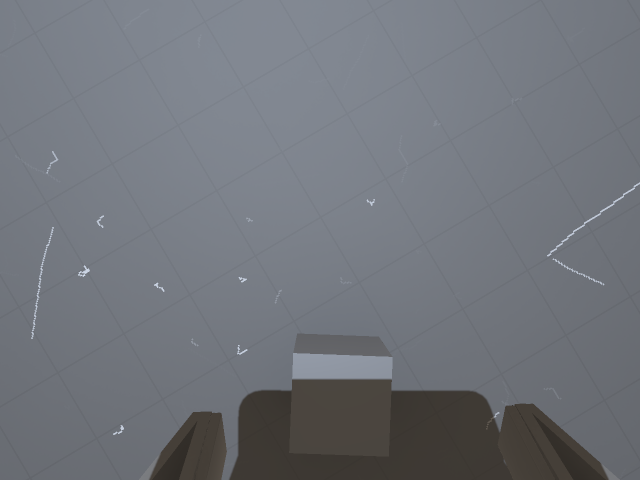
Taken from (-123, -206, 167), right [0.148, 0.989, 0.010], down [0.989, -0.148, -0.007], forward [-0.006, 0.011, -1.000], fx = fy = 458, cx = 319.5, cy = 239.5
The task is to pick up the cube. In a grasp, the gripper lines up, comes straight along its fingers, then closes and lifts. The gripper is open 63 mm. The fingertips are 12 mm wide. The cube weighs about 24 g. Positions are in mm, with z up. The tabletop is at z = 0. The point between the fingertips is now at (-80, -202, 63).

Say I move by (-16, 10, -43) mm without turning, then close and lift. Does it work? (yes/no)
no
